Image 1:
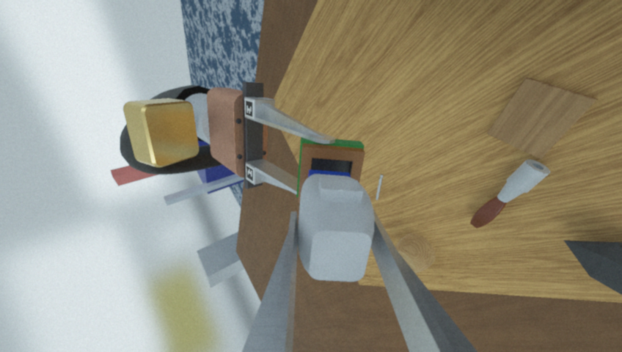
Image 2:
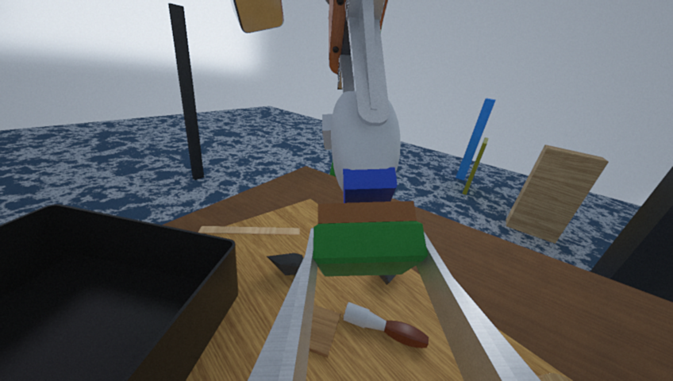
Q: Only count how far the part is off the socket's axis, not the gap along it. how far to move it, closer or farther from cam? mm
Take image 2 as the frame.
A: farther, 2.1 mm
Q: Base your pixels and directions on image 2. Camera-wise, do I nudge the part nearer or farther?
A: farther
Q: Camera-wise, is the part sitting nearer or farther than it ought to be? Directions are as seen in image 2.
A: nearer
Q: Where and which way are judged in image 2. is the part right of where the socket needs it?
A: yes
